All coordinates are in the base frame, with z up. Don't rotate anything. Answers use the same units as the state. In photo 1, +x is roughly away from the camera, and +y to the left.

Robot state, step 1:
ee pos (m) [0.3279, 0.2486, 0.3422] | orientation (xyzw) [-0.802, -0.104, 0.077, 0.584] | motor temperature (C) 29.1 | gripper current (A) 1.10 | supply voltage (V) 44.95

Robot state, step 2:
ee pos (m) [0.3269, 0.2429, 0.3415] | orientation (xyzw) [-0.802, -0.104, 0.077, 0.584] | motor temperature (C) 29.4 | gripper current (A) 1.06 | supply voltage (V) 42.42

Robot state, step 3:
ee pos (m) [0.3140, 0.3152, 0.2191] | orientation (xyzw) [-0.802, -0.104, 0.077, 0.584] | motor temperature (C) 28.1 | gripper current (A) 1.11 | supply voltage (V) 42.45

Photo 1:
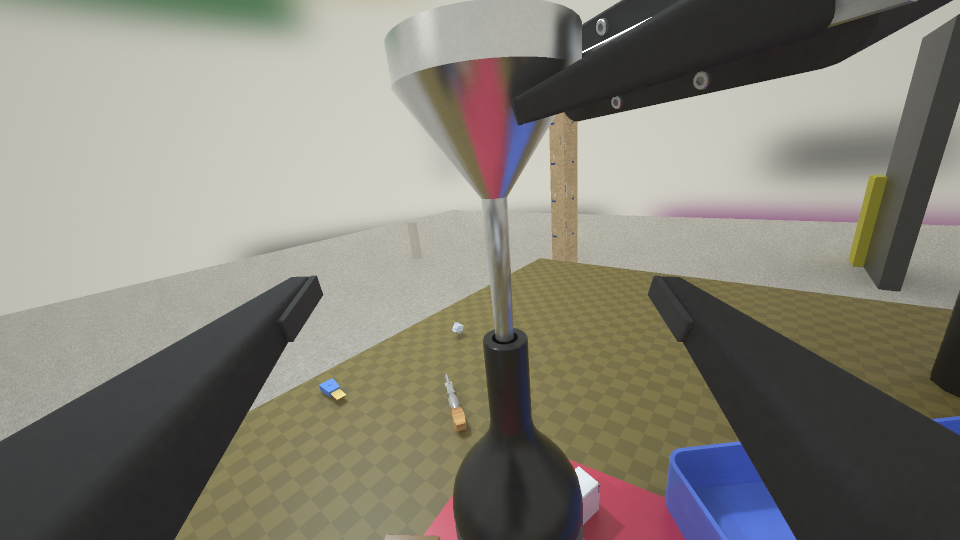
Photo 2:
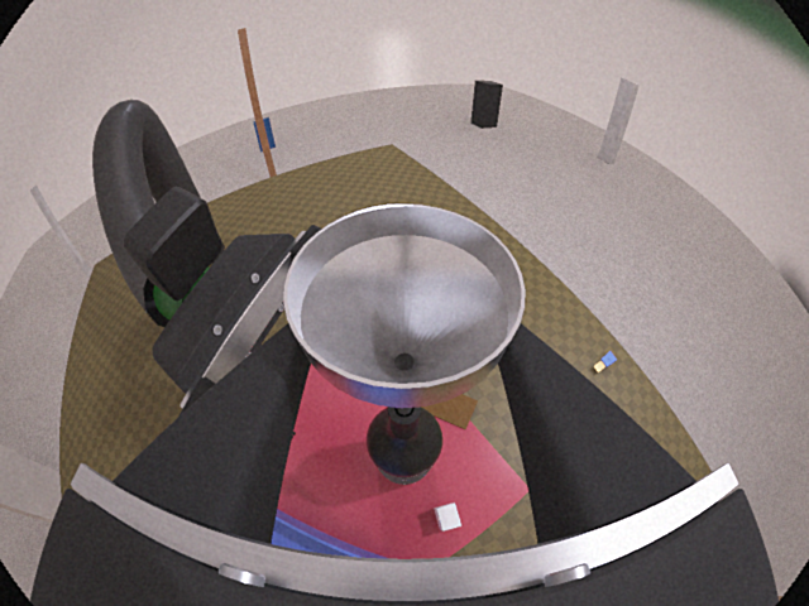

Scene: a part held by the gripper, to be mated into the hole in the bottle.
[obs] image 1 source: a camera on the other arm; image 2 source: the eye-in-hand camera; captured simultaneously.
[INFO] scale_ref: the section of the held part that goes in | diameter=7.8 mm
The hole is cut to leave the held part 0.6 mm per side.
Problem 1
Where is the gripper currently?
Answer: [0.3140, 0.3152, 0.2191]

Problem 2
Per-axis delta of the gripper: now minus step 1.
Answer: [-0.0139, 0.0666, -0.1231]

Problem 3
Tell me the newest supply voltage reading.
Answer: 42.45 V

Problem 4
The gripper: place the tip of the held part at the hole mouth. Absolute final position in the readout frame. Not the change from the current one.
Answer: [0.3140, 0.3152, 0.2189]
